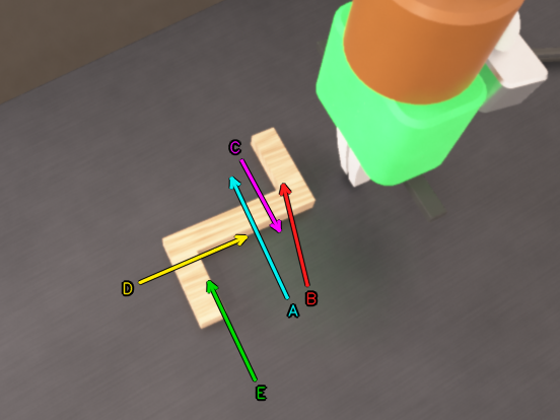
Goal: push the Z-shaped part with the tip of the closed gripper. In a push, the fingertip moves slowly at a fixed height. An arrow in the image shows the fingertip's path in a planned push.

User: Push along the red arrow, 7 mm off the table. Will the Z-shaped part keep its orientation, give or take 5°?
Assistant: No.

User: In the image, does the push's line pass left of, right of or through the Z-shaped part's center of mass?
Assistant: Right of it

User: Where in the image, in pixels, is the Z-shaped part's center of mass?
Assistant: (239, 222)
